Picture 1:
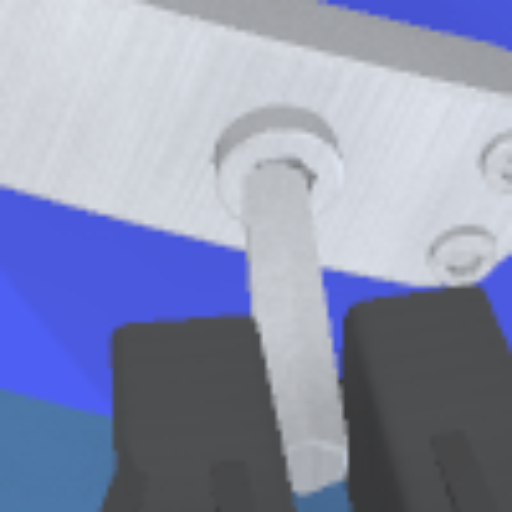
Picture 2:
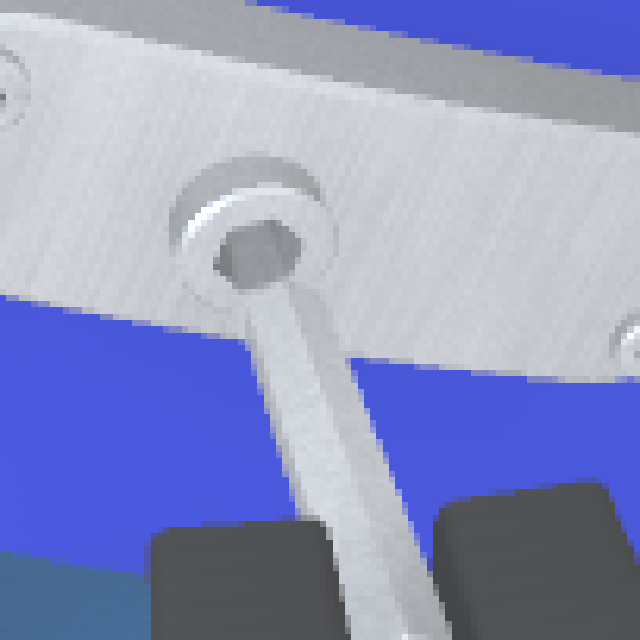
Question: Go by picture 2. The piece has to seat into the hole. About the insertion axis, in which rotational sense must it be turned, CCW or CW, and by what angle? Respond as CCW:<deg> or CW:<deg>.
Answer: CW:20.8
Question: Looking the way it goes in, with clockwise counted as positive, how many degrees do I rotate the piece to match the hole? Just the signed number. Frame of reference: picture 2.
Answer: +20.8
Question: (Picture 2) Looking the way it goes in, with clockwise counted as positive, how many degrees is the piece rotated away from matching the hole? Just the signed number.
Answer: -20.8
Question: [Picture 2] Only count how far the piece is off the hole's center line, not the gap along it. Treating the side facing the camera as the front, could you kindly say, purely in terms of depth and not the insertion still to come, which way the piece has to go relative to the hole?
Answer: Toward the front
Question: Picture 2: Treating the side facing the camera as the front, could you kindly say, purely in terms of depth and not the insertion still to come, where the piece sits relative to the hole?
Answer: Behind it
